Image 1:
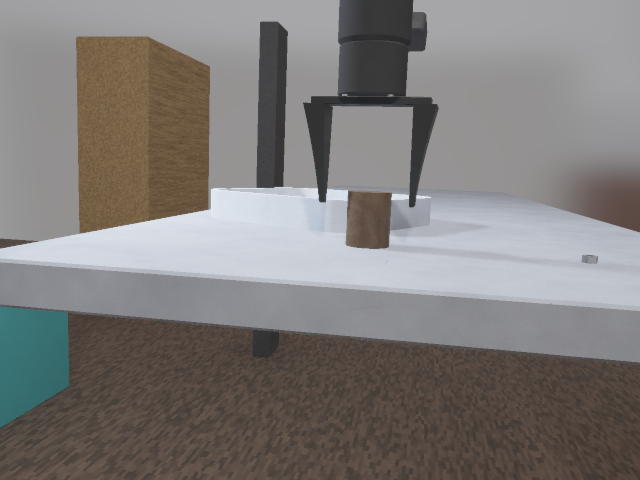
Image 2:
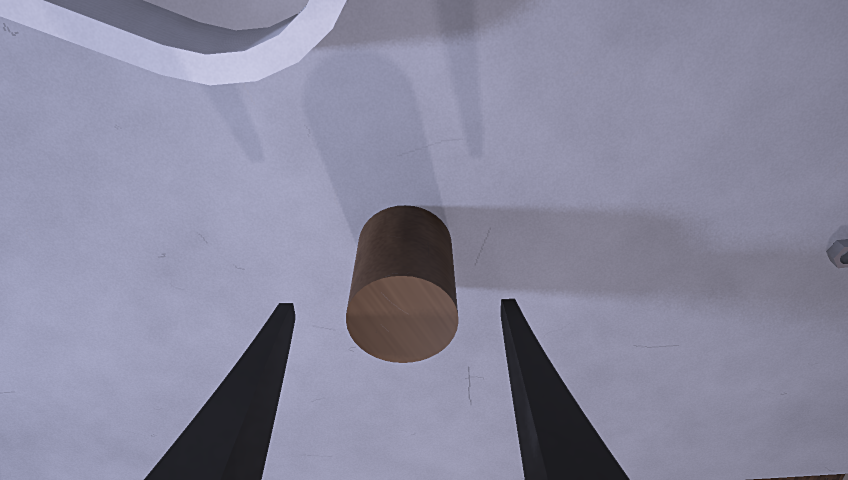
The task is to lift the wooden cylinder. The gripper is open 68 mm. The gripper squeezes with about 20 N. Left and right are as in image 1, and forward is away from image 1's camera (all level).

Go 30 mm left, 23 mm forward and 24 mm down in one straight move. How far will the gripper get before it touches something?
About 19 mm
